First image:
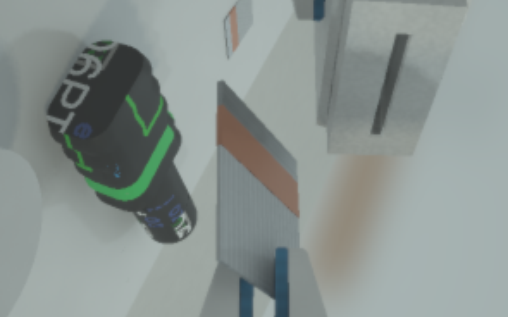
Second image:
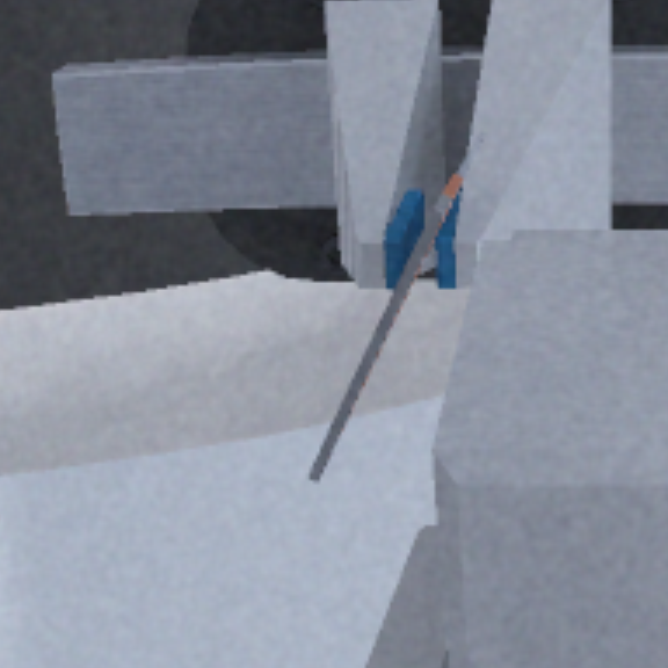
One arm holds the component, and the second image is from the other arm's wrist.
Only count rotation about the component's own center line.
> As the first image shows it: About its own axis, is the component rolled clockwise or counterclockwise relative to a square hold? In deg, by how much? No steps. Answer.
27° counterclockwise
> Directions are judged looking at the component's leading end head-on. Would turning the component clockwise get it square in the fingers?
No
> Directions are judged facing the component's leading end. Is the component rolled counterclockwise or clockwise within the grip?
Clockwise
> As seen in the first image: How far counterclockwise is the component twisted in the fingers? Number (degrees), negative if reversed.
+27
